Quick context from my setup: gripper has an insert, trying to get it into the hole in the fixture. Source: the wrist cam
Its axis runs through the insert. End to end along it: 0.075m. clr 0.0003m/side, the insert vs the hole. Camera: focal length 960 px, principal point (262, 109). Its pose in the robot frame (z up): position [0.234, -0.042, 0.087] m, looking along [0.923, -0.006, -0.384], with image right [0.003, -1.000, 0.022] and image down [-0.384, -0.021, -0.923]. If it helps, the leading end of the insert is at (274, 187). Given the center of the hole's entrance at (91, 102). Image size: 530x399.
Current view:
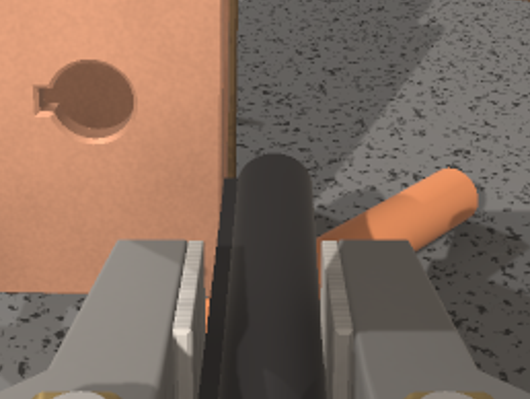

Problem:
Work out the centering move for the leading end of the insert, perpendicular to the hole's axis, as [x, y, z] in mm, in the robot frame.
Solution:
[0.0, 25.3, 11.8]
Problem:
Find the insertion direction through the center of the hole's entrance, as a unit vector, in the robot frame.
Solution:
[1.00, 0.00, 0.00]
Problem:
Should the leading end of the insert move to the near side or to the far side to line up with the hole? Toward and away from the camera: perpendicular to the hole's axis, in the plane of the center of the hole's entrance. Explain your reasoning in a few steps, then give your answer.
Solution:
Tip at (274, 187), hole at (91, 102)
Gap along the axis ≈ 1.2 mm
Pushed straight in, it lands at (274, 183)
Its miss has a component of 46.6 px to the far side
Scale that way ≈ 6.51 px/mm
Offset = 46.6 / 6.51 = 7.2 mm
Answer: Near side
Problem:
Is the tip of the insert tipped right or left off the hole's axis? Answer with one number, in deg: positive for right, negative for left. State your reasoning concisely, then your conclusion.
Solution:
Tip at (274, 187)
30 mm back along its center line: (273, 310)
If it were straight, that would be at (276, 310)
The difference has a component of 3.6 px left
At about 8.87 px/mm, that's 3.6 / 8.87 = 0.4 mm
Its back end leans asin(0.4 / 30) = 1° that way, so its tip points right
Answer: 1
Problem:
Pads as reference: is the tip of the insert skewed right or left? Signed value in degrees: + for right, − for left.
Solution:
1
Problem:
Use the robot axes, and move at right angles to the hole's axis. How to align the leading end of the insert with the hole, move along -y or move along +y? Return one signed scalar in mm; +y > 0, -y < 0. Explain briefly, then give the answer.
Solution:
Move right ≈ -27.0 mm, along [0.00, -0.98, -0.18]
Move to the far side ≈ -7.2 mm, along [0.00, 0.18, -0.98]
y: -27.0 × -0.98 + -7.2 × 0.18 = 25.2 mm
Answer: 25.2
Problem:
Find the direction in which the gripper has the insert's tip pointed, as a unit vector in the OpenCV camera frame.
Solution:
[0.02, -0.38, 0.92]
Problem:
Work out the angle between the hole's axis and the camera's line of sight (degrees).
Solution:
24°
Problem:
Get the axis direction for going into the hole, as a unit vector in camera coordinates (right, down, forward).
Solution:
[0.00, -0.38, 0.92]
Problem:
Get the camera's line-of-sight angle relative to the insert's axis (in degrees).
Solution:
27°
